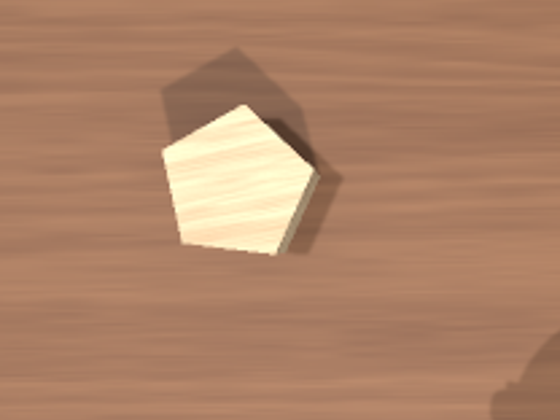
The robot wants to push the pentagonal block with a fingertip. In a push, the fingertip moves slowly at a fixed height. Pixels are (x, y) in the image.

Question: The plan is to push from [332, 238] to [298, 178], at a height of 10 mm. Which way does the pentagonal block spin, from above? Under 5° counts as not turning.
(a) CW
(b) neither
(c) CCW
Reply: c
